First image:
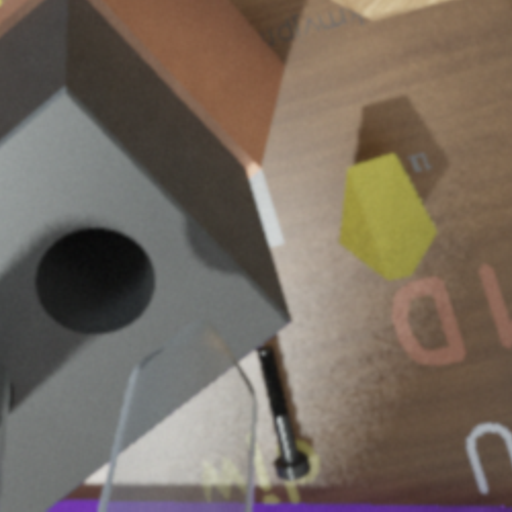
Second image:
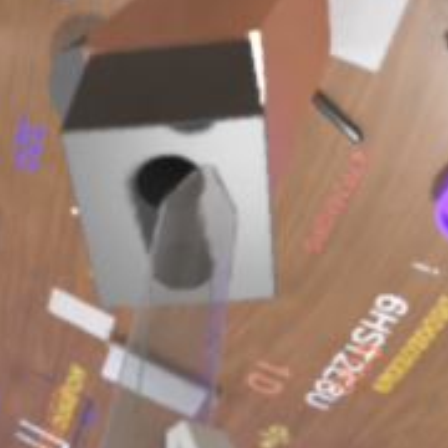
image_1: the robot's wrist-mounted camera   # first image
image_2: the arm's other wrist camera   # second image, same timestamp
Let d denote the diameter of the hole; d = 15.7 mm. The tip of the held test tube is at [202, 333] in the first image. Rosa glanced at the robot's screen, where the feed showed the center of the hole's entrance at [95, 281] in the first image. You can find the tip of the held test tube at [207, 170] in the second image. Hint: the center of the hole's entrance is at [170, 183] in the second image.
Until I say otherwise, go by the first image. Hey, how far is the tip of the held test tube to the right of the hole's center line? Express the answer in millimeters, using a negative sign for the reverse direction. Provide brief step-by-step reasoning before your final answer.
Leading end at [202, 333], hole at [95, 281]
Gap along the axis ≈ 10.0 mm
Pushed straight in, it lands at [194, 286]
Its miss has a component of 97.8 px to the right
Scale that way ≈ 7.71 px/mm
Offset = 97.8 / 7.71 = 12.7 mm
So: 12.7
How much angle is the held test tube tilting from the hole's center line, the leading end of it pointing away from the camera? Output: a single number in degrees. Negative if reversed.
1
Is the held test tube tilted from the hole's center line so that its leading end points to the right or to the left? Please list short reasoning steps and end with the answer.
Leading end at [202, 333]
20 mm back along its center line: [185, 444]
If it were straight, that would be at [221, 446]
The difference has a component of 35.4 px to the left
At about 9.5 px/mm, that's 35.4 / 9.5 = 3.7 mm
Its tail end leans asin(3.7 / 20) = 11° that way, so its leading end points to the right
So: right
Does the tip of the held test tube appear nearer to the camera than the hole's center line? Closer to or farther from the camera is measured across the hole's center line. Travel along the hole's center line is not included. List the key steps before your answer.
The first image: leading end at [202, 333], hole at [95, 281]
The second image: leading end at [207, 170], hole at [170, 183]
Let g be the gap along the axis, d the offset away from the first image's camera, and s the offset to the right in the first image
s ≈ 12.7 mm
In the first image it looks 6.3 mm out along the axis: 0.53 g + 0.85 d - 0.06 s = 6.3
In the second image it looks 7.3 mm across the axis (right is positive): 0.91 d + 0.42 s = 7.3
Solving: g = 9.9 mm, d = 2.2 mm
So: no
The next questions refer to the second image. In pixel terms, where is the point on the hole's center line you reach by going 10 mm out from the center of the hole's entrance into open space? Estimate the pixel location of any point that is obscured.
[168, 208]
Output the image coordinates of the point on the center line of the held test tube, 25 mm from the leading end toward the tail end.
[191, 260]
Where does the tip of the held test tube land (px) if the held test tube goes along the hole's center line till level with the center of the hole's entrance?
[207, 145]
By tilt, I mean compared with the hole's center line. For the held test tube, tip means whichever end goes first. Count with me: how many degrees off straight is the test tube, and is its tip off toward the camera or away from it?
9 degrees, toward the camera.
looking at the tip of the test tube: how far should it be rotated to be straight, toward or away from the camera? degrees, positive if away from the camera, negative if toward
+9°
